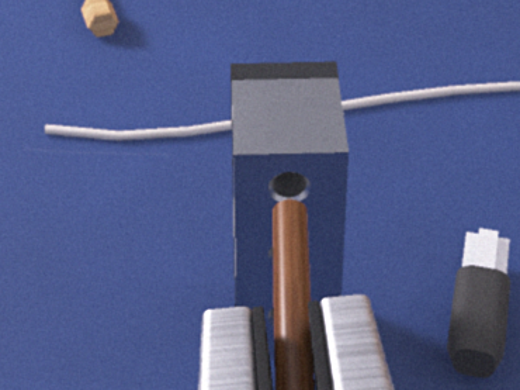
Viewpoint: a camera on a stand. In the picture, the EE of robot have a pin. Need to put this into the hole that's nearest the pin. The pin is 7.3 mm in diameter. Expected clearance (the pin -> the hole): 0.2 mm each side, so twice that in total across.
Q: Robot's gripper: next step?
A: Swing the pin's rear end 2° right and 2° to the near side, pivoting on its tip. Shift the pin 0.0044 m to the far side. Then push it straight in.

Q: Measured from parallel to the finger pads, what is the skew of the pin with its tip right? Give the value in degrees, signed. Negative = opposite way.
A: 4
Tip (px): (289, 210)
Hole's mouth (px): (289, 187)
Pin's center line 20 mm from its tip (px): (291, 285)
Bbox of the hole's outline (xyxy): [272, 174, 306, 200]
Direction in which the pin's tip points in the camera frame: [0.02, -0.58, 0.81]
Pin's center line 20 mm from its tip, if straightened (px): (295, 282)
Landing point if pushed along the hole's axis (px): (286, 172)
